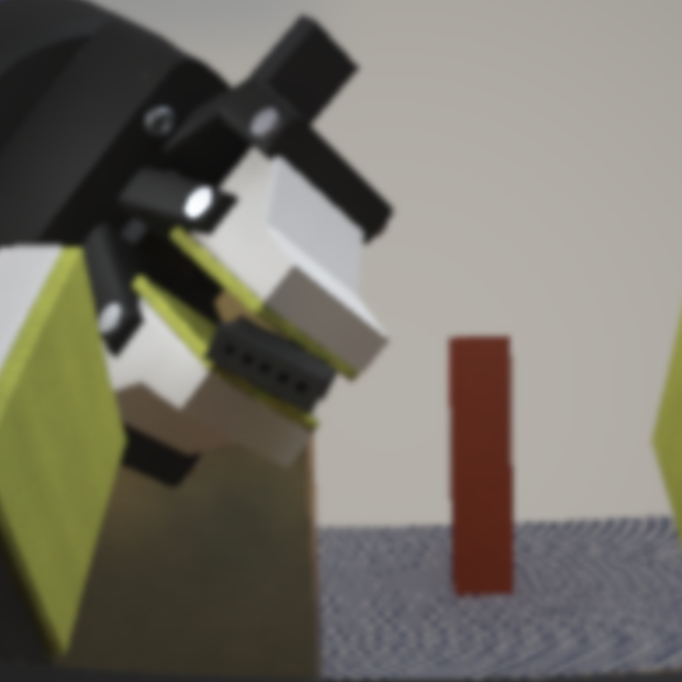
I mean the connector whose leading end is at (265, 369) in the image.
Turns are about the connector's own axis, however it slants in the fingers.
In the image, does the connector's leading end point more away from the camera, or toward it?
Toward
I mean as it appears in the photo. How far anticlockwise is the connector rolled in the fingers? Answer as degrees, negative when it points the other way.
+11
